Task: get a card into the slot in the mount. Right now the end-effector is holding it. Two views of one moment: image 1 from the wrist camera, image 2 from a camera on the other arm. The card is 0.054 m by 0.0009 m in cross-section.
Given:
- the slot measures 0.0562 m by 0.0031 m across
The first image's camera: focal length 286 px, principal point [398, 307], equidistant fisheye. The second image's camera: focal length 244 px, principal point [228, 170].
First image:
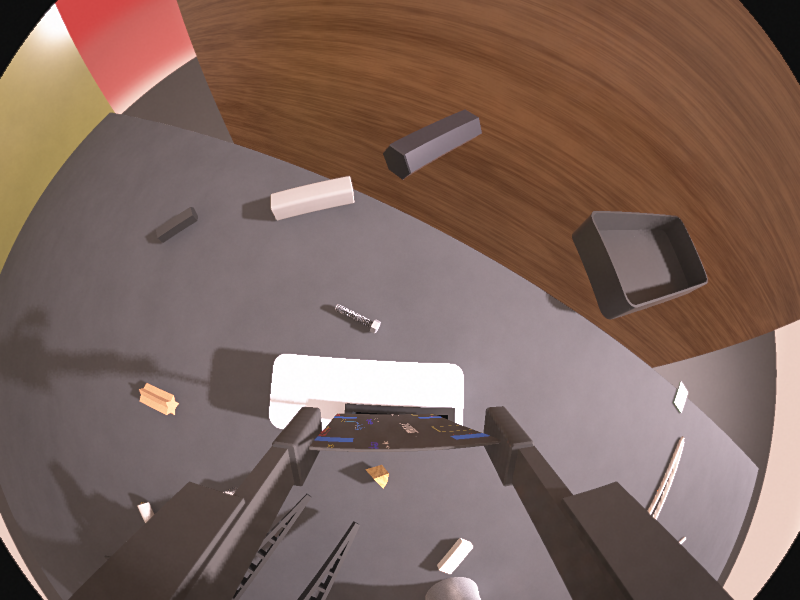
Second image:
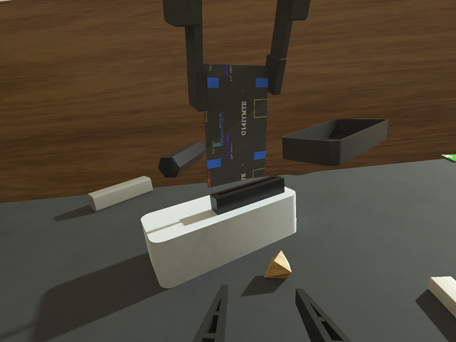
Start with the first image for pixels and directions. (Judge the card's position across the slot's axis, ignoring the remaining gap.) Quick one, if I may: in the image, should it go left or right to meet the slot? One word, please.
right
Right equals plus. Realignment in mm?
9 mm
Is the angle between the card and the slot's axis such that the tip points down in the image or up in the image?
up
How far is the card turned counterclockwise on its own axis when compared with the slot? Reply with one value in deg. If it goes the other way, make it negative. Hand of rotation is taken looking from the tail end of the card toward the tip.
2
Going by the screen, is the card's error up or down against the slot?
The error is up on the screen.
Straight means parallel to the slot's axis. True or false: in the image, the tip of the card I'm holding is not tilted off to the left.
False
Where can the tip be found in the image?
[385, 415]
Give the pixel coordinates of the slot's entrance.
[400, 416]
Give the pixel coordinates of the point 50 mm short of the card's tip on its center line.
[395, 429]
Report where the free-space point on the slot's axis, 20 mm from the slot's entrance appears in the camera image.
[402, 419]
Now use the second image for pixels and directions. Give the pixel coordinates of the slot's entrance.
[248, 185]
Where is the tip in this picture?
[238, 180]
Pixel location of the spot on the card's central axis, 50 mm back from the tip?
[237, 117]
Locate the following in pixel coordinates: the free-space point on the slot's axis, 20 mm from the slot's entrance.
[246, 162]
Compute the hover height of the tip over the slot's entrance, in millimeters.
6 mm
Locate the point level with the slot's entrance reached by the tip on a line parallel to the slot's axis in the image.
[238, 188]
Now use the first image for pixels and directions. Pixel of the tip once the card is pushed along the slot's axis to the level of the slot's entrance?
[385, 414]
